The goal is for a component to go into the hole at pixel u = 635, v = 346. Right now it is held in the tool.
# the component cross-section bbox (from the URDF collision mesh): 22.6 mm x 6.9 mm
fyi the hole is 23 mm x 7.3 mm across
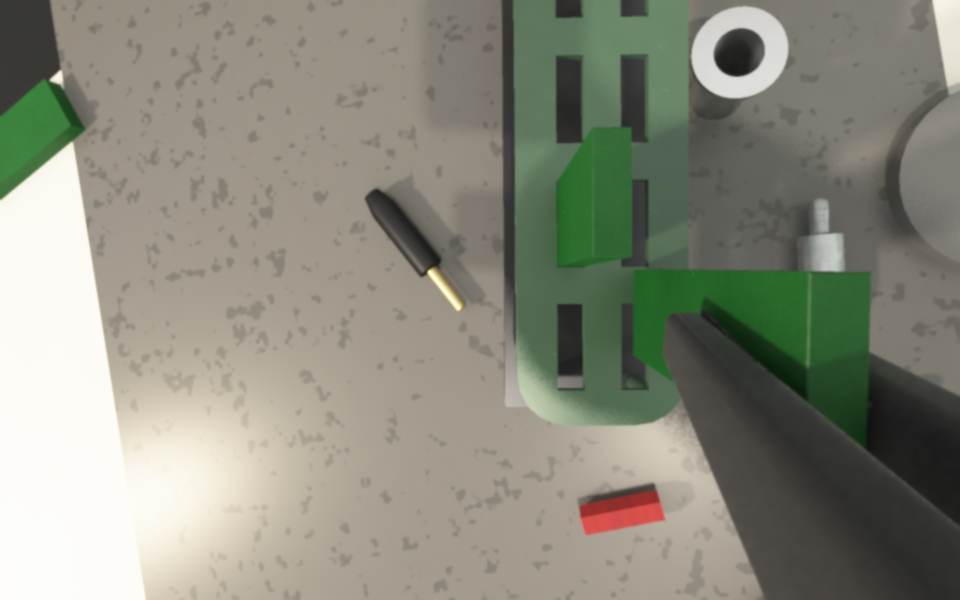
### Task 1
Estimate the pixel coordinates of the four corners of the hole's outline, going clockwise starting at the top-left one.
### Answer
[621, 303], [648, 303], [648, 389], [621, 390]
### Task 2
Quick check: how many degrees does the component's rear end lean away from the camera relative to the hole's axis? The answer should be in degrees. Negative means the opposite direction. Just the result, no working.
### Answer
-1
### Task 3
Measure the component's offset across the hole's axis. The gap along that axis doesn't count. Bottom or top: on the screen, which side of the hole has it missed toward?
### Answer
top
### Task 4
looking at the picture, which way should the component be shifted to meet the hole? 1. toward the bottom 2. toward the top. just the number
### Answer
1
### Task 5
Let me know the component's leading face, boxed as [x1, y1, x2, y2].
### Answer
[633, 269, 660, 355]
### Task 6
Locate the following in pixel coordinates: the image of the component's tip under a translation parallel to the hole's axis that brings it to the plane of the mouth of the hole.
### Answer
[644, 312]
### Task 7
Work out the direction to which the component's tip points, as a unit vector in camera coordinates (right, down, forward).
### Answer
[0.04, -0.06, 1.00]
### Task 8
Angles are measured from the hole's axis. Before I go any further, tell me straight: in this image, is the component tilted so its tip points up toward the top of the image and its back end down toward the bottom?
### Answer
Yes
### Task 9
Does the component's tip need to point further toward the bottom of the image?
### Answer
Yes
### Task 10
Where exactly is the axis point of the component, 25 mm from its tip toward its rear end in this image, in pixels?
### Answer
[674, 321]
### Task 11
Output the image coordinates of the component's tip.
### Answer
[646, 312]
